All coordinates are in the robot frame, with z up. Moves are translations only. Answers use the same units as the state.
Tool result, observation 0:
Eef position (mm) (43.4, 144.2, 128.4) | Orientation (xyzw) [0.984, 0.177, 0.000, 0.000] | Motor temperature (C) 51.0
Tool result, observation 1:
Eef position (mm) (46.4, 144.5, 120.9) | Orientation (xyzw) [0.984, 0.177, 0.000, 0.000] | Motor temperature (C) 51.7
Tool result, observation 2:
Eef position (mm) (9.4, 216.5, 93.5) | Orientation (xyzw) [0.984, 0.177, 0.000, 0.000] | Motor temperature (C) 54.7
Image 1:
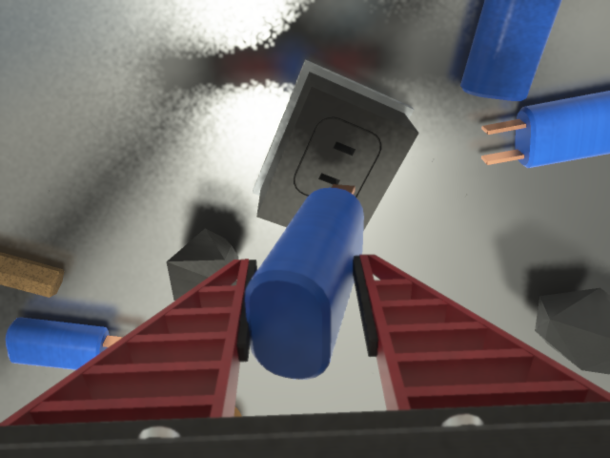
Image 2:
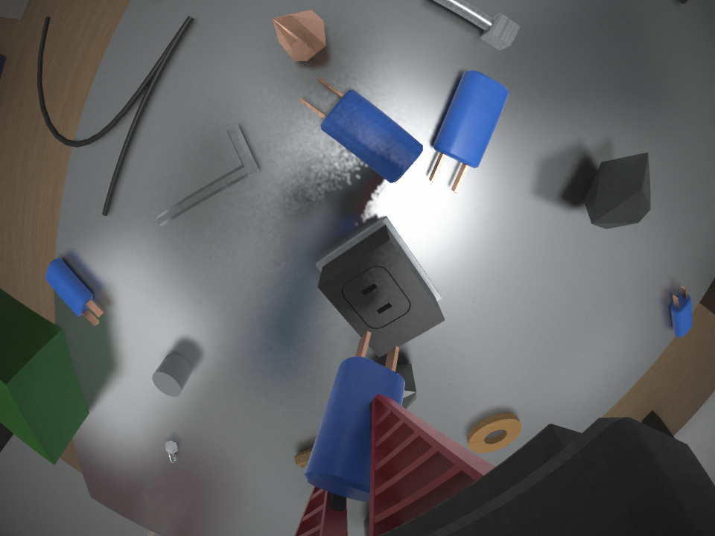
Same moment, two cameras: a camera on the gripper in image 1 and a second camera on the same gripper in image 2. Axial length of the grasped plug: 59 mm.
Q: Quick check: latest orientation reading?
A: [0.984, 0.177, 0.000, 0.000]
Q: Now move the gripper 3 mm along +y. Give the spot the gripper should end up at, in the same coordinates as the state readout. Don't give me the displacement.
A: (9.4, 219.5, 93.5)
